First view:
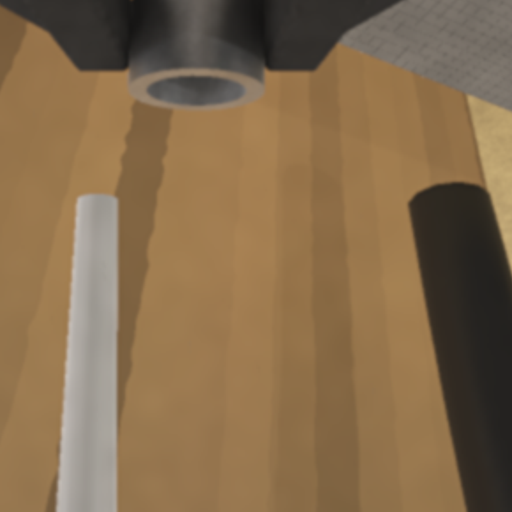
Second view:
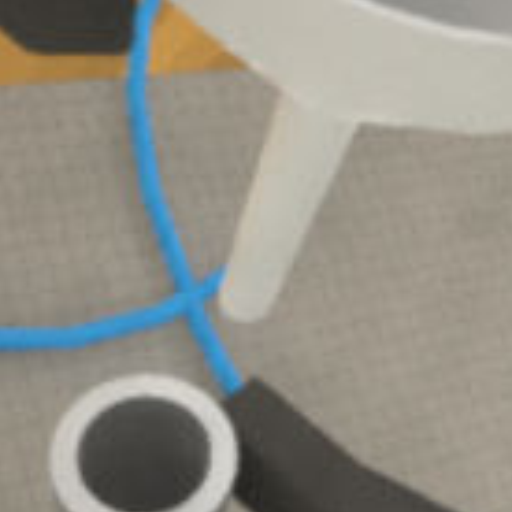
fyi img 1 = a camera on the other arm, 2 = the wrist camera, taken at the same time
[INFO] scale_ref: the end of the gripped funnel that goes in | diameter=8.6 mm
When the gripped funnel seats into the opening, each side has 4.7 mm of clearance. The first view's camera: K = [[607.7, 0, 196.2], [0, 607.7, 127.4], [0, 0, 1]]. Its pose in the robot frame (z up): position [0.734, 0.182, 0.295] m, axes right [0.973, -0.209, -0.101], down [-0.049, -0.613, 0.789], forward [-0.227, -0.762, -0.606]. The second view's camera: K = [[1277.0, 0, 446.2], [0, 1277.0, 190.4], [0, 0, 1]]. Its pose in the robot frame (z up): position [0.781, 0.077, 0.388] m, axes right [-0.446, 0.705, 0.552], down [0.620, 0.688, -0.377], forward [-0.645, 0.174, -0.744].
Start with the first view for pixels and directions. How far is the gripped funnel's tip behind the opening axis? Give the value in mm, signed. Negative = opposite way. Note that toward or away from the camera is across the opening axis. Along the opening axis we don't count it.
2.8
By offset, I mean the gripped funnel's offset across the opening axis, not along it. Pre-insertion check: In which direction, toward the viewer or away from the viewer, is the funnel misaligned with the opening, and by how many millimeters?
Away from the viewer, 2.8 mm
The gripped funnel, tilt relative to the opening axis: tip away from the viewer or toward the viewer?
Away
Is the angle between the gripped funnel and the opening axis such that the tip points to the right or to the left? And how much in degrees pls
1 degree left
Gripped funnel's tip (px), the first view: [97, 199]
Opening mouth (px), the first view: [196, 91]
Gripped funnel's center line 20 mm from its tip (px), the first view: [93, 319]
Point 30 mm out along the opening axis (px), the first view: [195, 262]
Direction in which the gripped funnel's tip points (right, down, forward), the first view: [-0.03, -0.92, 0.39]
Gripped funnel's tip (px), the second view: [244, 298]
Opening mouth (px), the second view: [145, 454]
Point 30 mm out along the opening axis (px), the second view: [155, 334]
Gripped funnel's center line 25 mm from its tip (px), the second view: [282, 204]
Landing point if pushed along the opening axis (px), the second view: [231, 374]
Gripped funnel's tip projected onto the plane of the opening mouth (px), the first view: [102, 93]
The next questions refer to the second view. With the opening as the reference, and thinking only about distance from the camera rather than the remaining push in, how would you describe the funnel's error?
Further from the camera than the target
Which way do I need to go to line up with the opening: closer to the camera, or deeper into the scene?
Closer to the camera.
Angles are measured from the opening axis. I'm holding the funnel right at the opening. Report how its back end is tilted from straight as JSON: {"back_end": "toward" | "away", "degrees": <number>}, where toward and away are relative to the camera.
{"back_end": "toward", "degrees": 7}
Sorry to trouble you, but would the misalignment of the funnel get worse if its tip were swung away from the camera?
Yes
